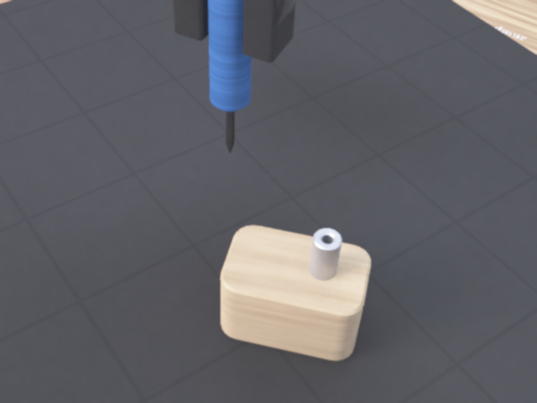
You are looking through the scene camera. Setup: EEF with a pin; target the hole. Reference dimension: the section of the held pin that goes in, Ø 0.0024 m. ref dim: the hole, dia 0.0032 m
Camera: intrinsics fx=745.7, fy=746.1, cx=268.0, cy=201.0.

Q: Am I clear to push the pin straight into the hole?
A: Not yet. Move the pin 28.8 mm right and 25.9 mm toward the camera. Then guide it straight in.
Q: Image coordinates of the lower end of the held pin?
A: (229, 152)
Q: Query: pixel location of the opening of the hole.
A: (327, 238)
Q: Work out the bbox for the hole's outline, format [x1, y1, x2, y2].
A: [321, 233, 333, 242]
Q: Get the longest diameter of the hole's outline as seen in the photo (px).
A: 12
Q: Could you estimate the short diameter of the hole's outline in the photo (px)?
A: 9
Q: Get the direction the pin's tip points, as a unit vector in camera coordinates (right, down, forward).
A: [-0.04, 0.69, 0.72]
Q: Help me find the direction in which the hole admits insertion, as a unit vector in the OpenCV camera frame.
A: [-0.04, 0.69, 0.72]
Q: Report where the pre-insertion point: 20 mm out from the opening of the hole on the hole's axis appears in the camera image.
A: (335, 185)
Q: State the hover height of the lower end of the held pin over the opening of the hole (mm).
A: 4.6
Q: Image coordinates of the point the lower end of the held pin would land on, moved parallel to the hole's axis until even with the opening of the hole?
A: (229, 164)
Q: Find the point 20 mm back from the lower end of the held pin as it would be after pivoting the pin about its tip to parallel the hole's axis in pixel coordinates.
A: (230, 97)
